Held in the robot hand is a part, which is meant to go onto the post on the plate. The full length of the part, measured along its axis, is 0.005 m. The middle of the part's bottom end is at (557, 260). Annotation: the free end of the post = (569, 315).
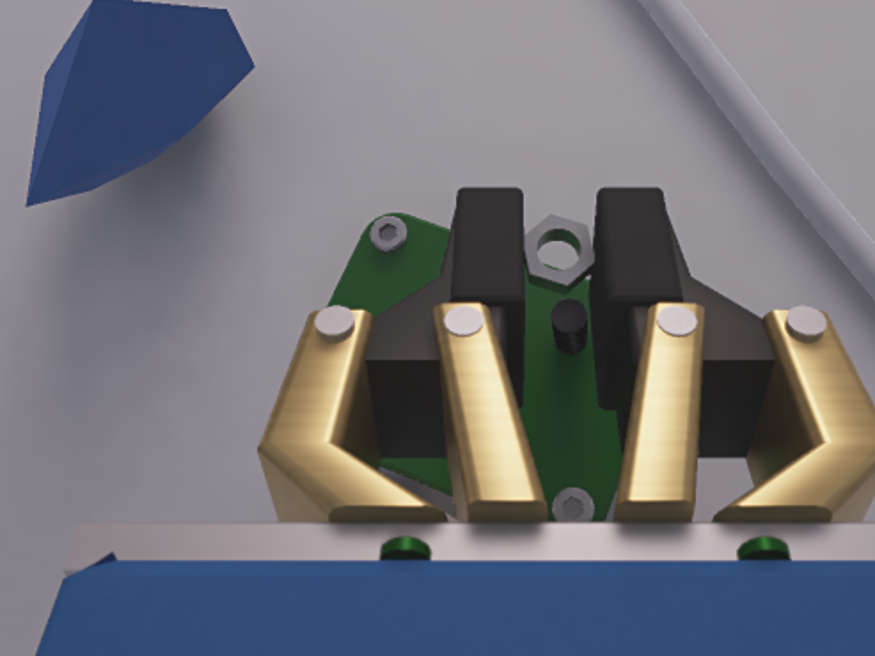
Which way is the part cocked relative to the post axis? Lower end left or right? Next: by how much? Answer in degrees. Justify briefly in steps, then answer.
Lower end at (557, 260)
10 mm back along its center line: (560, 237)
If it were straight, that would be at (555, 236)
The difference has a component of 5.5 px right
At about 7.27 px/mm, that's 5.5 / 7.27 = 0.8 mm
Its top leans asin(0.8 / 10) = 5° that way, so its lower end points left
Answer: 5 deg left

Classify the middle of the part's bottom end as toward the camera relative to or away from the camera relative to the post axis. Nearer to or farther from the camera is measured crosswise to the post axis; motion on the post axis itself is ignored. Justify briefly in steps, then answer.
Lower end at (557, 260), post at (569, 315)
Gap along the axis ≈ 14.4 mm
Pushed straight on, it lands at (559, 290)
Its miss has a component of 25.3 px away from the camera
Scale that way ≈ 5.94 px/mm
Offset = 25.3 / 5.94 = 4.3 mm
Answer: Away

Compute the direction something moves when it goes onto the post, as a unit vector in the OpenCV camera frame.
[0.08, 0.34, 0.94]

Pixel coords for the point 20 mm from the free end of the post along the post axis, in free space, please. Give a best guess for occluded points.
(567, 275)

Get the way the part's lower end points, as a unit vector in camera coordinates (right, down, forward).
[0.00, 0.33, 0.94]

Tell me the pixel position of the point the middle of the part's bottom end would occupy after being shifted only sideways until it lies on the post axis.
(567, 287)
